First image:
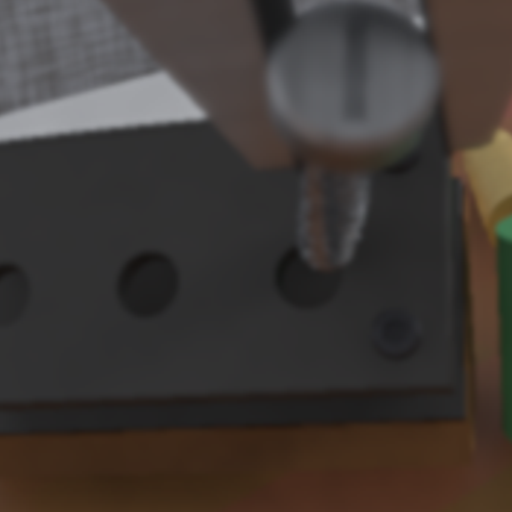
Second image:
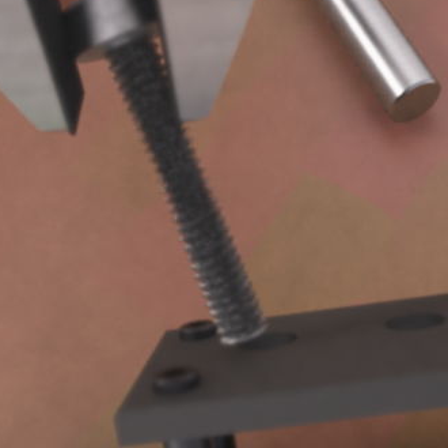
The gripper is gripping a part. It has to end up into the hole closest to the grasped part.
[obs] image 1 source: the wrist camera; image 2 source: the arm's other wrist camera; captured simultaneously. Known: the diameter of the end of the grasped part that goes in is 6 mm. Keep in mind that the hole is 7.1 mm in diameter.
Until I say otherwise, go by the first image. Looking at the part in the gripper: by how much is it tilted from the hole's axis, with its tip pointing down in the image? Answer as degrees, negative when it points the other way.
+2

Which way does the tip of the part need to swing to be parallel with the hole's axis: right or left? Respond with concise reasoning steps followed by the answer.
Tip at (327, 242)
30 mm back along its center line: (346, 120)
If it were straight, that would be at (256, 129)
The difference has a component of 87.6 px right
At about 13.33 px/mm, that's 87.6 / 13.33 = 6.6 mm
Its tail end leans asin(6.6 / 30) = 13° that way, so its tip points left
=> Right

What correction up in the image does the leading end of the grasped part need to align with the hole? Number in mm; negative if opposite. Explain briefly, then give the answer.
Tip at (327, 242), hole at (308, 275)
Gap along the axis ≈ 1.8 mm
Pushed straight in, it lands at (330, 247)
Its miss has a component of 27.0 px up in the image
Scale that way ≈ 9.56 px/mm
Offset = 27.0 / 9.56 = 2.8 mm
=> -2.8

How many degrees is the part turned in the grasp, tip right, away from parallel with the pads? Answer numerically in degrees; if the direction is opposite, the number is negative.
-17
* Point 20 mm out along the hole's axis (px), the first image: (262, 215)
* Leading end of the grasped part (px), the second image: (245, 334)
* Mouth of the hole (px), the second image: (267, 340)
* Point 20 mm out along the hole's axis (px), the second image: (242, 170)
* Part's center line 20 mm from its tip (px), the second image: (178, 168)
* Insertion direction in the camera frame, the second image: [0.15, 0.96, 0.23]
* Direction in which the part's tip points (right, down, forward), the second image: [0.36, 0.91, 0.23]
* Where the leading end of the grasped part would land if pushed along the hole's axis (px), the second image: (247, 349)
